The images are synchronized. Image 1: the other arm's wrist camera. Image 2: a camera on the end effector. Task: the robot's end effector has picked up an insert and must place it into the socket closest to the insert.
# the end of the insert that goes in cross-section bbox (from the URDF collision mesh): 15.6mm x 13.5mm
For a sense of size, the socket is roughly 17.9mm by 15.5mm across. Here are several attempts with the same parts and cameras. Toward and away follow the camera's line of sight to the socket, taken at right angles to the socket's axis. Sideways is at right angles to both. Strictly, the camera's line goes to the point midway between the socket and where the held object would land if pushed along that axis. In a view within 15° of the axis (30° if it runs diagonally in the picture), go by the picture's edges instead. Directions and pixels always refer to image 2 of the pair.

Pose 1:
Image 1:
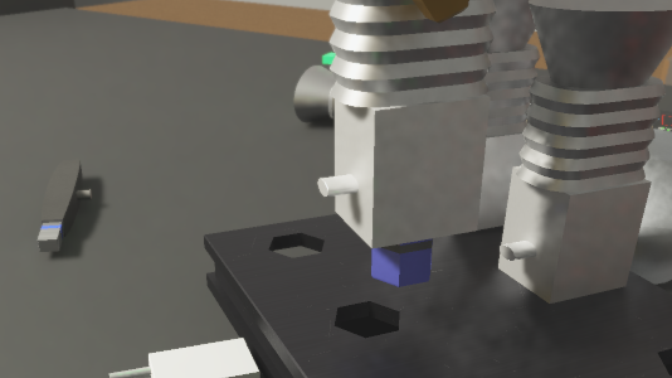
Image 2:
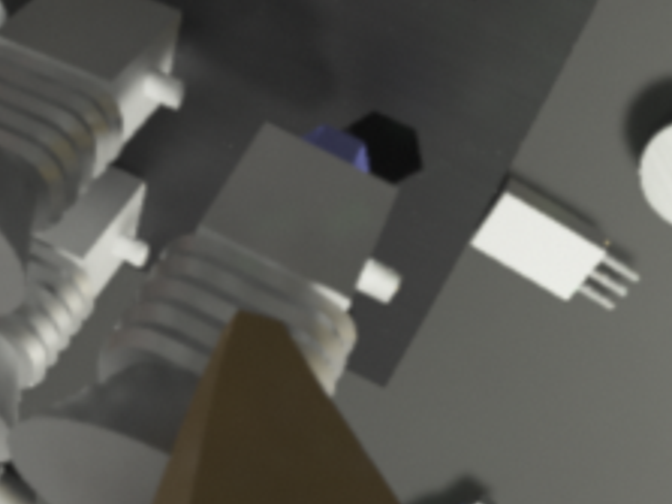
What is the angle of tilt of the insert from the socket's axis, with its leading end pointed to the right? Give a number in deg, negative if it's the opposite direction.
-2

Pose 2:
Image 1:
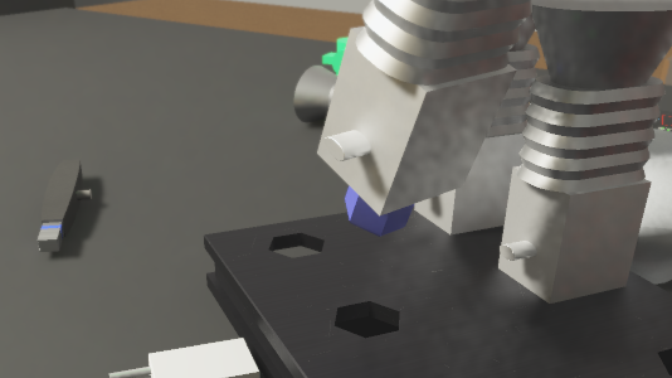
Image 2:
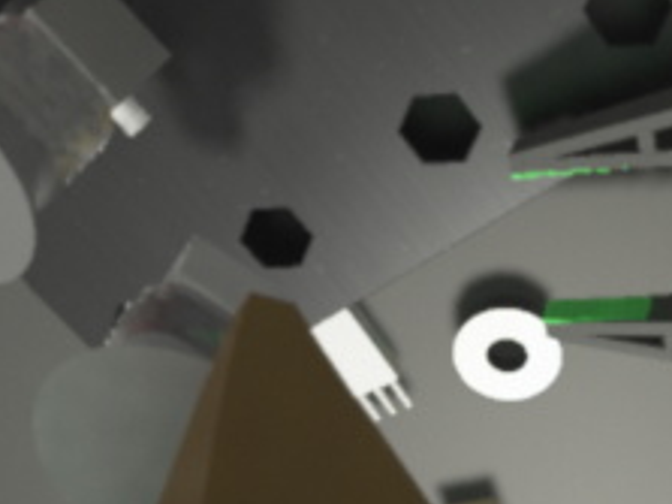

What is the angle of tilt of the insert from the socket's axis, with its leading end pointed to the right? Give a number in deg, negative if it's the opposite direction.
-5

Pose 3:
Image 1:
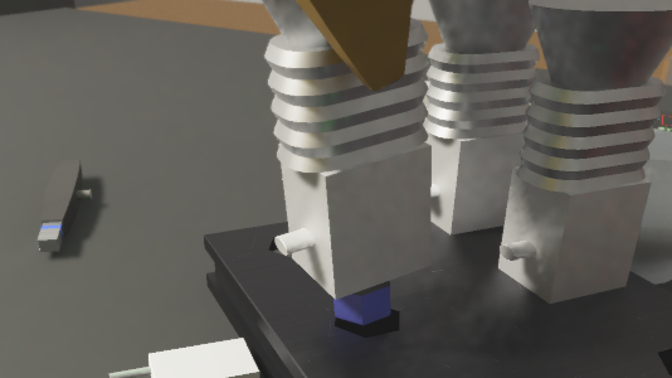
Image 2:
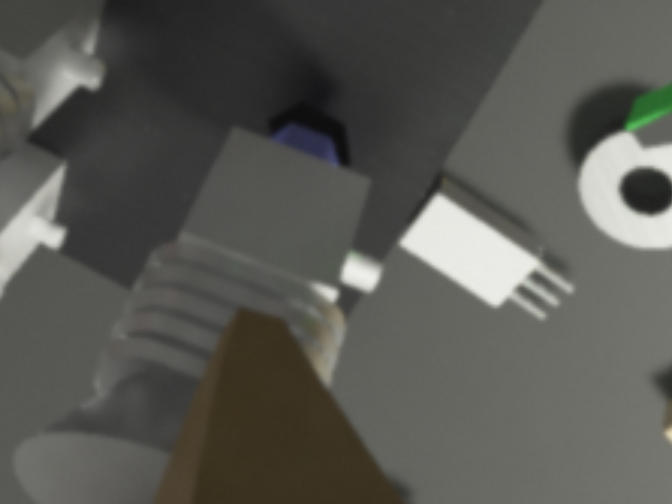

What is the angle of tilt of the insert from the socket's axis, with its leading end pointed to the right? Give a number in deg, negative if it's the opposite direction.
-7
